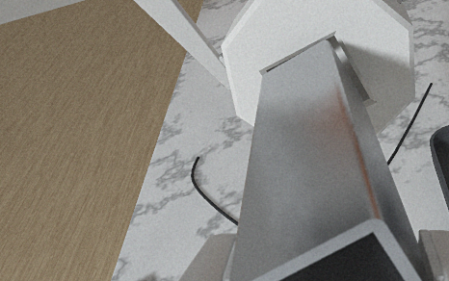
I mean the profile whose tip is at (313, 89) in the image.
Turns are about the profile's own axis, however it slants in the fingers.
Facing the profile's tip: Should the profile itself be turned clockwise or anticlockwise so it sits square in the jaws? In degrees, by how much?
Anticlockwise, 29 degrees

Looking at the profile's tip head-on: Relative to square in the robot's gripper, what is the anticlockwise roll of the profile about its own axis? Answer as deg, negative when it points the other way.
-29
